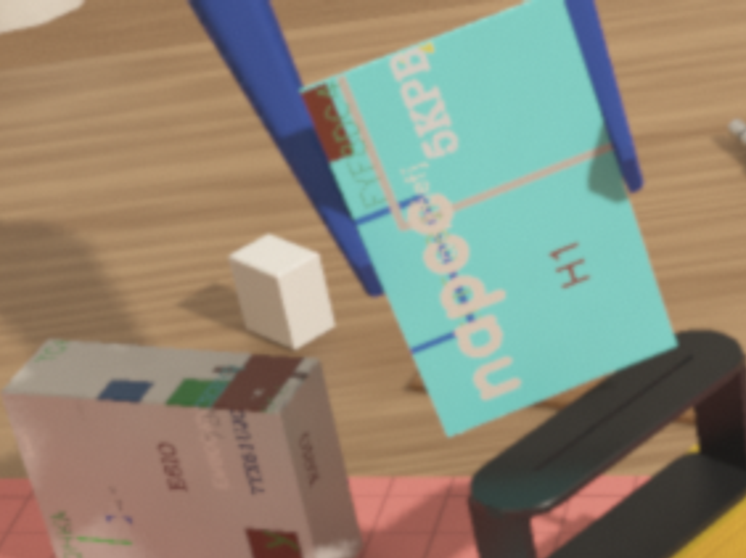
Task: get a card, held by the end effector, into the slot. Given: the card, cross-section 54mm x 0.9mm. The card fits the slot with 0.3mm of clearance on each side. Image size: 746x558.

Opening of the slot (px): (616, 411)
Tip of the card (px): (562, 390)
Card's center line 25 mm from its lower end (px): (527, 297)
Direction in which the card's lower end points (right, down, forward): [0.23, 0.71, 0.66]
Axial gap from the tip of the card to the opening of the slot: 11.0 mm
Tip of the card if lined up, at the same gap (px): (610, 369)
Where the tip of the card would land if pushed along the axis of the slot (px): (569, 432)

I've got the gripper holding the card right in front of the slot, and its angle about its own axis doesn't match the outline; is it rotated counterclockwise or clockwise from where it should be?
It's rotated 34° clockwise from where it should be.

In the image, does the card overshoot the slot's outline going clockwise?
Yes.

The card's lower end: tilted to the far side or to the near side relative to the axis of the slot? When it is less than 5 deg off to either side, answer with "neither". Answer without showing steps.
neither

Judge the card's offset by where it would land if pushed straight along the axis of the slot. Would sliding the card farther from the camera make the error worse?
No

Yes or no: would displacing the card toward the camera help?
No

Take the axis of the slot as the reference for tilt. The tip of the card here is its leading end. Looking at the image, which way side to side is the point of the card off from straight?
Right

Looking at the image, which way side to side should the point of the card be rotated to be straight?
Left
